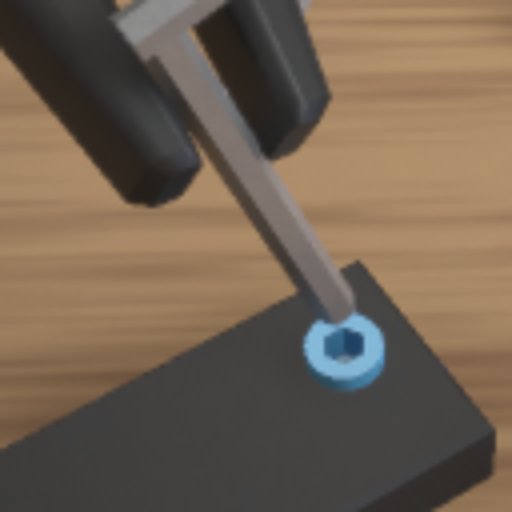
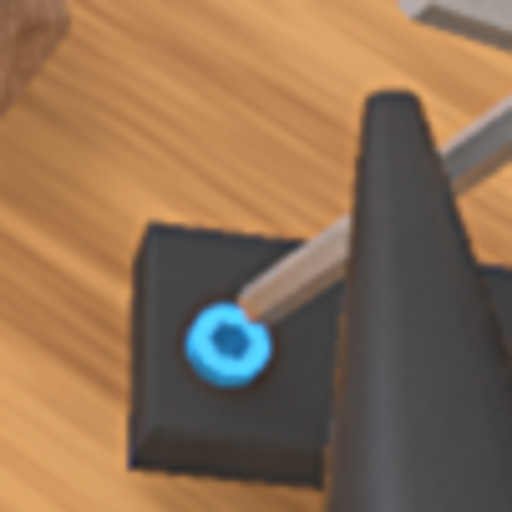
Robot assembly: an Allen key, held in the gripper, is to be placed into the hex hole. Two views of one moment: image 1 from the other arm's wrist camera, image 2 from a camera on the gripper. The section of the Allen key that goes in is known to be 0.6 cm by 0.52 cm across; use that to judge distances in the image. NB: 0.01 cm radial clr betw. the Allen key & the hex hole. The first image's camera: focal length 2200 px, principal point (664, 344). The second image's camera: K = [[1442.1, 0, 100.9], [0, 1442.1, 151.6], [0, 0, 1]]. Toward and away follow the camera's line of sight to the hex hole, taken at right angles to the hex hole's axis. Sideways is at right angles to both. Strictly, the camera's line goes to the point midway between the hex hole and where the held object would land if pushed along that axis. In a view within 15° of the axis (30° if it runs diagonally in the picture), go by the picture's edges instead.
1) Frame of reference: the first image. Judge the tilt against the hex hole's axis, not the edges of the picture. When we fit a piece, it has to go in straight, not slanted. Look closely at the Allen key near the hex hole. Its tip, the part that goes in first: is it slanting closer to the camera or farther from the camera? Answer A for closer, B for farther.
B

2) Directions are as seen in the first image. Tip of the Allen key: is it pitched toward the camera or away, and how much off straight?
Away, 5°

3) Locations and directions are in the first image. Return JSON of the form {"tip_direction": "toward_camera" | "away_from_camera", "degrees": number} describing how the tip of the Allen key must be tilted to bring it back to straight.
{"tip_direction": "toward_camera", "degrees": 5}

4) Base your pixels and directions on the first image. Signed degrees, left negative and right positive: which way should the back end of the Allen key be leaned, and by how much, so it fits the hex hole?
+15°

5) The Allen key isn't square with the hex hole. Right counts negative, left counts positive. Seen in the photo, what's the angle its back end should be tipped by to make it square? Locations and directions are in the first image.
-15°

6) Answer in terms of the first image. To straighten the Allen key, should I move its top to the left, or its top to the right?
Top to the right
